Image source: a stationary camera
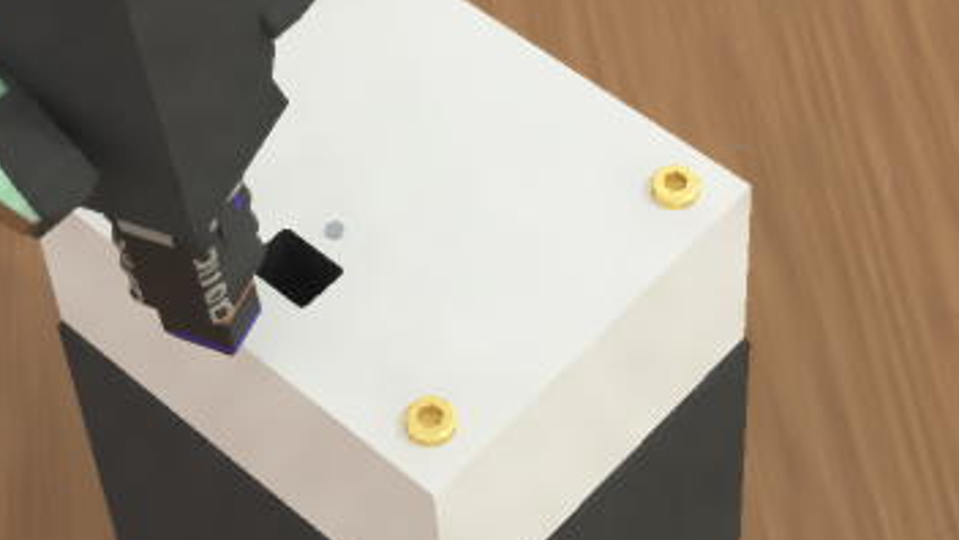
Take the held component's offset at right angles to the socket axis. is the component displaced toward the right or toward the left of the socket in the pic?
toward the left

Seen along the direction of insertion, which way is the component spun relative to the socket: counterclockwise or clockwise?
It's spun counterclockwise.

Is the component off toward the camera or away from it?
toward

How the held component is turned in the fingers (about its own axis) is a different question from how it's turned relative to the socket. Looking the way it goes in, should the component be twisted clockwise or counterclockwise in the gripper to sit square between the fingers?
It should be twisted clockwise in the gripper.

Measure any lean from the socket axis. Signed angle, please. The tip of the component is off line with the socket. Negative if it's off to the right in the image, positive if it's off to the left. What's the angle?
-3°

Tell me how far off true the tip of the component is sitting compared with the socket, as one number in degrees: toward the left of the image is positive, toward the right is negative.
-3°

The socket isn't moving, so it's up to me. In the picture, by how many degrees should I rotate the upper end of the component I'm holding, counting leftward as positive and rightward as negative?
-3°
